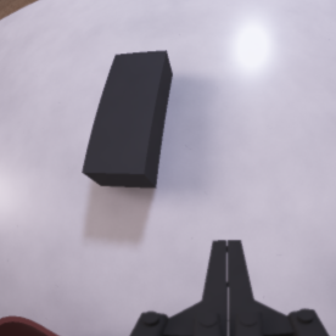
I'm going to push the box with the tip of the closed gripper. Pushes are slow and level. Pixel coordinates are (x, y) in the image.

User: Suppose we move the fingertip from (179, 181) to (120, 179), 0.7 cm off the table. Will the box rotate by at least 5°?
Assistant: Yes
